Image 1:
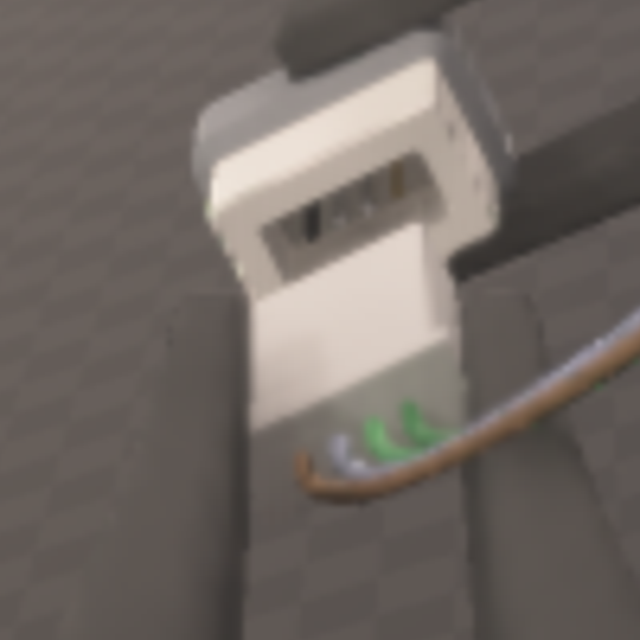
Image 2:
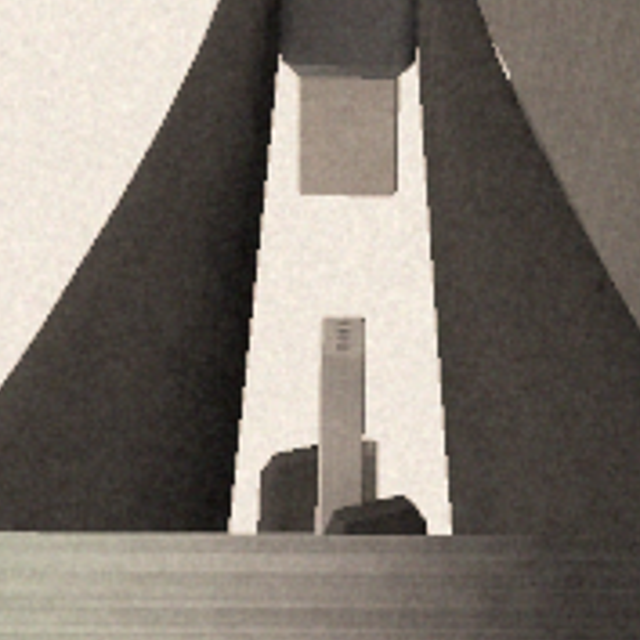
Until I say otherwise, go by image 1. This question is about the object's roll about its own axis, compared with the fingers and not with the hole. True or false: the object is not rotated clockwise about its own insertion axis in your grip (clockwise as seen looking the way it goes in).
True
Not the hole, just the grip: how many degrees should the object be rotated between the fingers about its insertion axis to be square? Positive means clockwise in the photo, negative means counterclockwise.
27°
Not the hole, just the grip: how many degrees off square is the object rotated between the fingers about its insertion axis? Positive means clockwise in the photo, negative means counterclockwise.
-27°
